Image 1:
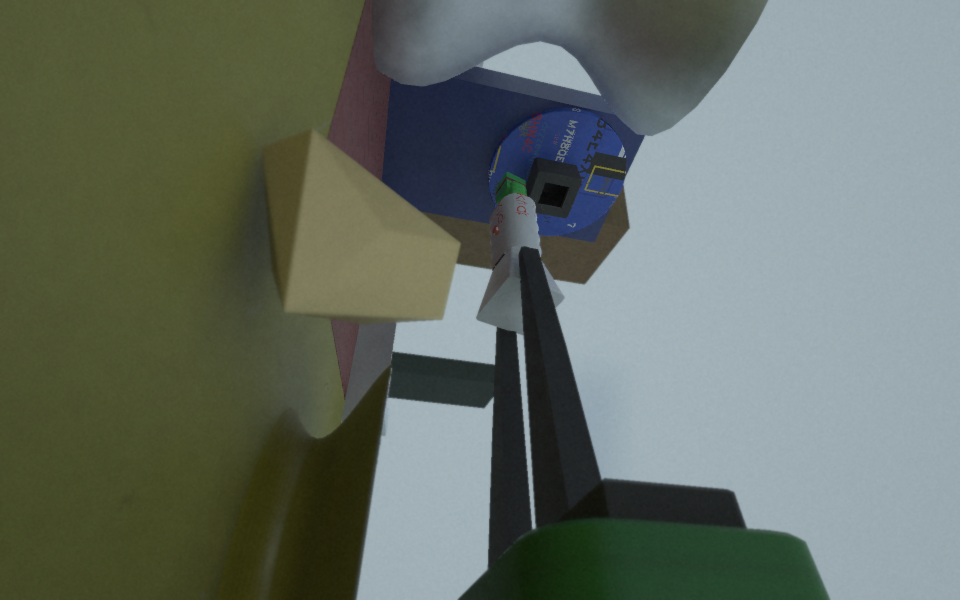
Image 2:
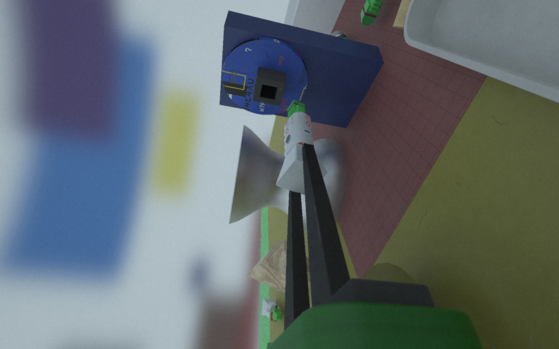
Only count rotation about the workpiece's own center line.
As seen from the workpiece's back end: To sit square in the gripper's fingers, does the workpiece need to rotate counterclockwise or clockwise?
counterclockwise
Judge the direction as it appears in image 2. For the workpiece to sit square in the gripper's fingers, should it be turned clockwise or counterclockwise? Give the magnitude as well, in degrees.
15.0° counterclockwise
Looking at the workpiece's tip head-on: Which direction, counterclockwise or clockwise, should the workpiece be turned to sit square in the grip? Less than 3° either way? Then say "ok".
clockwise
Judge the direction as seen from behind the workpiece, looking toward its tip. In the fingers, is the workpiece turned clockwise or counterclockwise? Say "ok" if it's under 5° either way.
clockwise
